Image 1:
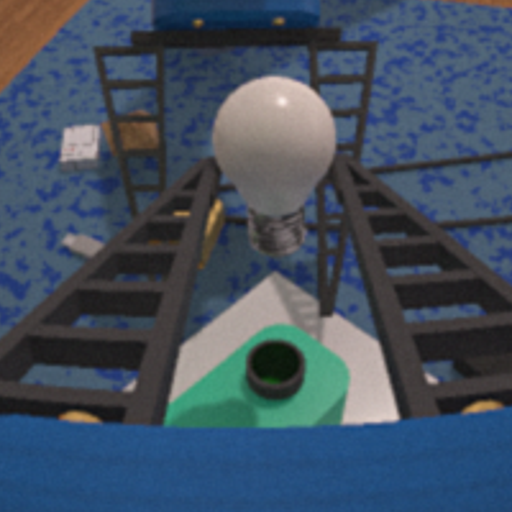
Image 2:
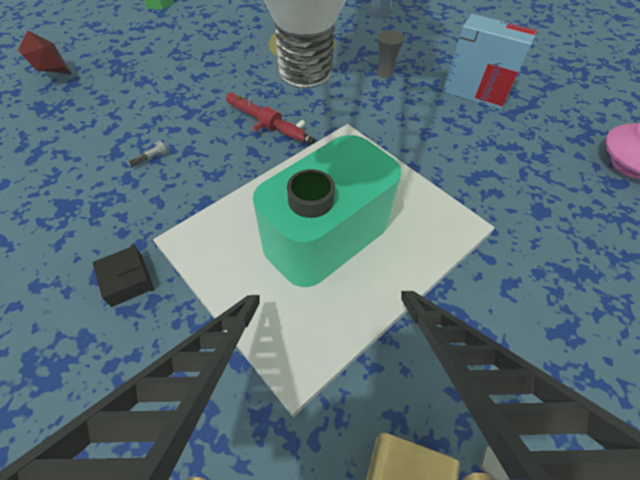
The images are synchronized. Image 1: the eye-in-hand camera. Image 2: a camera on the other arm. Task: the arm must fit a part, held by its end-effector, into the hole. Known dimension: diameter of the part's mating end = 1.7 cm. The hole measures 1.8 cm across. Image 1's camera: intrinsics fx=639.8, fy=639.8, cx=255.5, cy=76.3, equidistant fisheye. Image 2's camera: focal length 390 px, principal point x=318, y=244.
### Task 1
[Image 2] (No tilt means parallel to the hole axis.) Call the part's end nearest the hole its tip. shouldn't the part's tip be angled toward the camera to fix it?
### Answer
yes
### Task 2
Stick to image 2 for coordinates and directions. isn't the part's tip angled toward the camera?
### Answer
no
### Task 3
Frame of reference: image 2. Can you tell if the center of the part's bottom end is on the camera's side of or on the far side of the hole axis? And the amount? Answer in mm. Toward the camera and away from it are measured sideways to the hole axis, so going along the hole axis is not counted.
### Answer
Camera's side, 7 mm
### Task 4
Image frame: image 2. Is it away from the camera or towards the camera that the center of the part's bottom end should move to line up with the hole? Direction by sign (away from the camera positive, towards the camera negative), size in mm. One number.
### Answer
7
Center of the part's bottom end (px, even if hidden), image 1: x=277, y=238
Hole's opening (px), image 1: x=275, y=362
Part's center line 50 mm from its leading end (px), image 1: x=273, y=95
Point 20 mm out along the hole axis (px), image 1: x=275, y=332
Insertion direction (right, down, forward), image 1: [0.02, 0.84, 0.55]
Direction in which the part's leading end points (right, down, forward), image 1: [0.04, 0.87, 0.50]
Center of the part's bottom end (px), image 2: x=305, y=72
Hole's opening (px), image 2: x=310, y=185
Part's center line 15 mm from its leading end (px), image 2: x=304, y=23
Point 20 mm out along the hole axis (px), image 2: x=310, y=151
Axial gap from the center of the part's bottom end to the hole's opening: 59 mm
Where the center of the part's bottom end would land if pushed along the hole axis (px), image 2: x=307, y=198
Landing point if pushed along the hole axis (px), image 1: x=277, y=345
